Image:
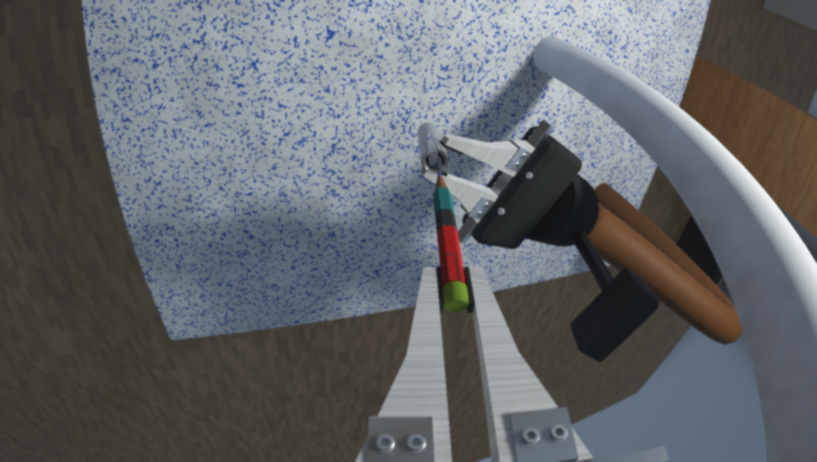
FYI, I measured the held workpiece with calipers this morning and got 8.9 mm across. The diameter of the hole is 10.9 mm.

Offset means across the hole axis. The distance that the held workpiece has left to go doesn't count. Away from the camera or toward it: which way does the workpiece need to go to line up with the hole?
away
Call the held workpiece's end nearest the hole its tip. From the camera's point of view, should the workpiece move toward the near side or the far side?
Toward the far side.
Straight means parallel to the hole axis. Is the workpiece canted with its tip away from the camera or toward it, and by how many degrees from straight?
Tip toward the camera, 11°
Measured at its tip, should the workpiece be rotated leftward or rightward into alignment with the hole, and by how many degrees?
Leftward, 3°
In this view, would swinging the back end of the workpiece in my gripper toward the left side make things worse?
Yes
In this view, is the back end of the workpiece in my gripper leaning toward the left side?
Yes
